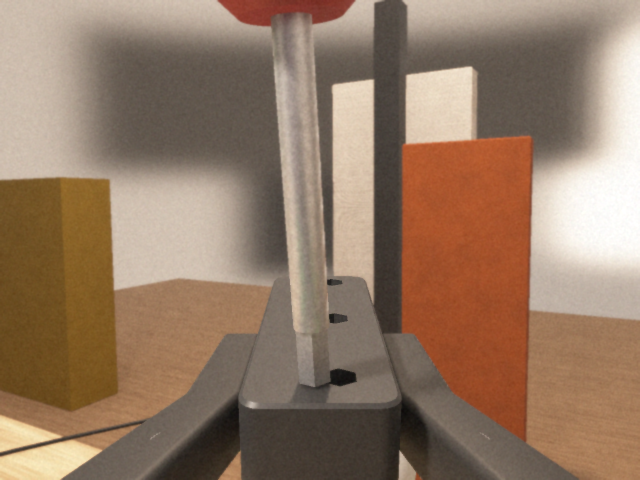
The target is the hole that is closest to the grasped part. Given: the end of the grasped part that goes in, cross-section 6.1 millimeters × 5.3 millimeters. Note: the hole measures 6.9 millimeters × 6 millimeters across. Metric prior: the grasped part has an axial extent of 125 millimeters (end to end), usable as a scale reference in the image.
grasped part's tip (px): [315, 380]
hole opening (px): [339, 377]
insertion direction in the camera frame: [0.00, 0.98, 0.21]
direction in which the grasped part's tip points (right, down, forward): [0.06, 0.97, 0.23]
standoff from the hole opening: 0 mm
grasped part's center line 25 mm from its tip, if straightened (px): [314, 238]
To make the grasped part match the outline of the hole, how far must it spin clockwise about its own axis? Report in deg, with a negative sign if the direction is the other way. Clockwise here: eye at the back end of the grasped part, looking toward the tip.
+1
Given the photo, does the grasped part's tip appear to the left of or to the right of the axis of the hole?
left
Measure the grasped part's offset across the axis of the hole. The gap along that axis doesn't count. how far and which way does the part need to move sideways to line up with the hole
4 mm right
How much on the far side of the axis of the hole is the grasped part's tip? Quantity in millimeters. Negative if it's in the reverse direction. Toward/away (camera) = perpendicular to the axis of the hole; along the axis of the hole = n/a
-2
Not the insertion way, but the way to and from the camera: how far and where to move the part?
2 mm farther from the camera
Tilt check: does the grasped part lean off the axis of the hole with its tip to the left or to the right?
right
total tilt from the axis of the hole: 4°
